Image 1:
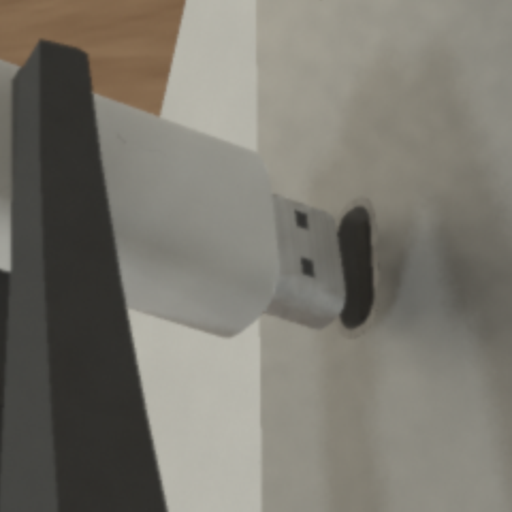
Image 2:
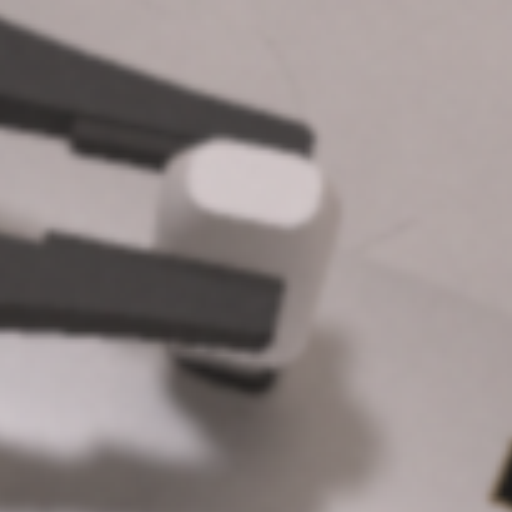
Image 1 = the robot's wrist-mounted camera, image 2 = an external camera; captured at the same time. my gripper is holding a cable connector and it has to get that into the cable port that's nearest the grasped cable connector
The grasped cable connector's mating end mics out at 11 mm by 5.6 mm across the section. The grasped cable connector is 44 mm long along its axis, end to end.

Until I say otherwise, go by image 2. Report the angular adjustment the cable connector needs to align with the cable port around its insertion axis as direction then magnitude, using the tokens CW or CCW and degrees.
CW 11
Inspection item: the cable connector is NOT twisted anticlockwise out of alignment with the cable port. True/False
False
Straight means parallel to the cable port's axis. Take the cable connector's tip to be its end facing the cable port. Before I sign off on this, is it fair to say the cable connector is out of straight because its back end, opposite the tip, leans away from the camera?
No
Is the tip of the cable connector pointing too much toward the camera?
No
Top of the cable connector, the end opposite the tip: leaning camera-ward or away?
Camera-ward
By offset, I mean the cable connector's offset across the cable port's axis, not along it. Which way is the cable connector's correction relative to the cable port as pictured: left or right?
Right
